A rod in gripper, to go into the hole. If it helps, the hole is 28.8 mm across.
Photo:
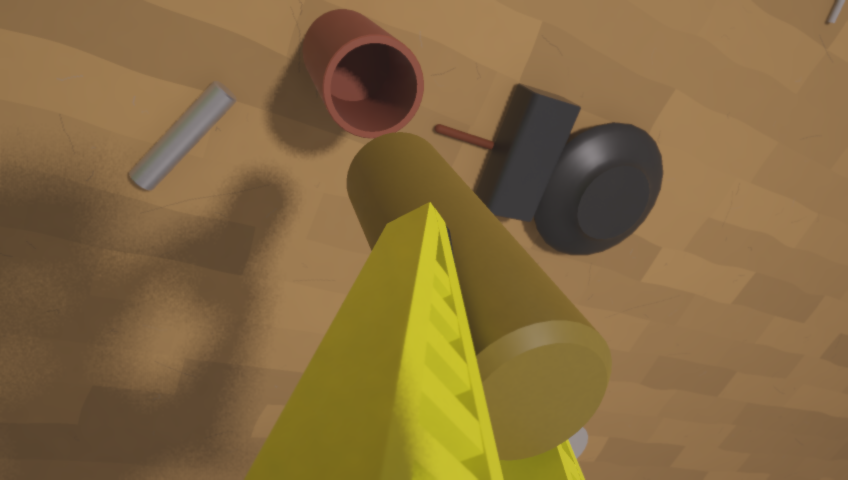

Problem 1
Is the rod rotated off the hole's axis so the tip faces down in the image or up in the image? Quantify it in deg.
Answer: 0°
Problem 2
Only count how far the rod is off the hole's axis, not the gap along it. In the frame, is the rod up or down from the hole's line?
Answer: It's down from the line in the frame.
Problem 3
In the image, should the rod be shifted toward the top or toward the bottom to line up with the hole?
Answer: Toward the top
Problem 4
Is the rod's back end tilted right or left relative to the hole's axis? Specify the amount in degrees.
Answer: 0°
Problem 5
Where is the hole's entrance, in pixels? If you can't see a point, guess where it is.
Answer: [374, 89]
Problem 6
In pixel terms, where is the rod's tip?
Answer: [394, 177]
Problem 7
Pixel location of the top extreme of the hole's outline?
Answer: [372, 43]
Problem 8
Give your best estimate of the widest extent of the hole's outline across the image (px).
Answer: 89
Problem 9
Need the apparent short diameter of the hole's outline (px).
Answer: 86
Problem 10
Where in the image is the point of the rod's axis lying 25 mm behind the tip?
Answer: [422, 221]
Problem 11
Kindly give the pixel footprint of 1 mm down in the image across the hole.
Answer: 3.1
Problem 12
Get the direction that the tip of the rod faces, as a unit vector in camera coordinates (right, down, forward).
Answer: [-0.29, -0.48, 0.83]
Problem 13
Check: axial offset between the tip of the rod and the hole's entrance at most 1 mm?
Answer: No
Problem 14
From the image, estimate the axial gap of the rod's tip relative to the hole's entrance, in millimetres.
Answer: 51.3
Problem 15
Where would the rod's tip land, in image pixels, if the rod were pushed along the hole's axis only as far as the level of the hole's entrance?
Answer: [356, 117]
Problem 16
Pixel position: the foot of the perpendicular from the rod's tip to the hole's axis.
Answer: [418, 141]
